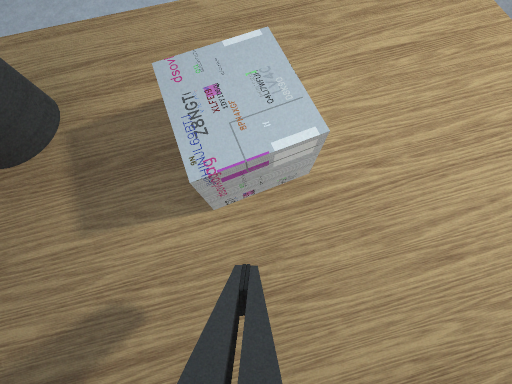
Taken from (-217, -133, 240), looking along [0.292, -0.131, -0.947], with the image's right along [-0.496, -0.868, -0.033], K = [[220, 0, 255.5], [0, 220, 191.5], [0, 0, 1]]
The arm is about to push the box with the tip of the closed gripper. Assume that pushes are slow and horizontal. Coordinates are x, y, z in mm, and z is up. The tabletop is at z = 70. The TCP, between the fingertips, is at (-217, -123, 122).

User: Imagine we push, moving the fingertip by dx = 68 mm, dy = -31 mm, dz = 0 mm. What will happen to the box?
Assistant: It slides along with almost no turn.

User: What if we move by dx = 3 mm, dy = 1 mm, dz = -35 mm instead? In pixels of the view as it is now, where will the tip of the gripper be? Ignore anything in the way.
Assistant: (246, 270)

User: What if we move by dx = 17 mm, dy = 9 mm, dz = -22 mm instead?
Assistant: (223, 256)
